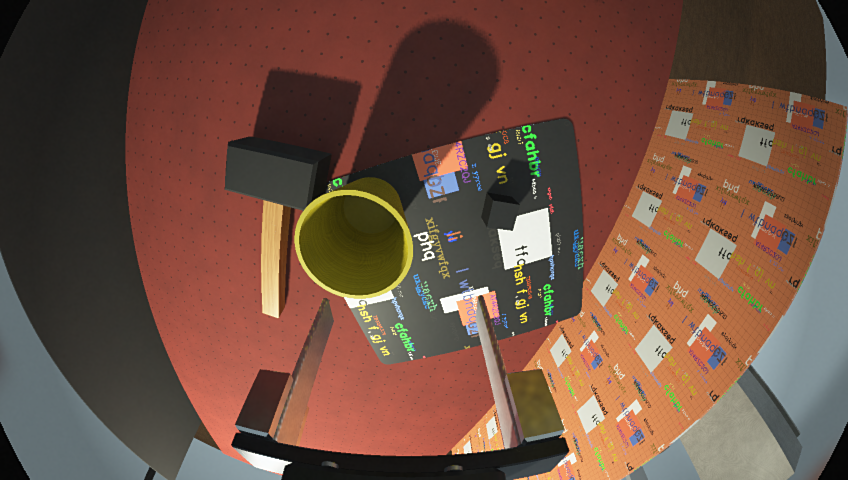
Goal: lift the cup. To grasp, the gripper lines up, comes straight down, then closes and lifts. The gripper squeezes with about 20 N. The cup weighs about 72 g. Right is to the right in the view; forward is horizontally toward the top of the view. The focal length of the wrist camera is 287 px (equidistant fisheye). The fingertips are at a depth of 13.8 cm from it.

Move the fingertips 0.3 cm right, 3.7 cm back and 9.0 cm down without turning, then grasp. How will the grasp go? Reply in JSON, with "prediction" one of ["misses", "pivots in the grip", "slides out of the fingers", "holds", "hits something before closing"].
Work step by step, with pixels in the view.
Open fingertips: [368, 275] and [456, 273]
Their height above the table: 6.2 cm
Way in: a finger hits the cup at [361, 298].
Answer: {"prediction": "hits something before closing"}
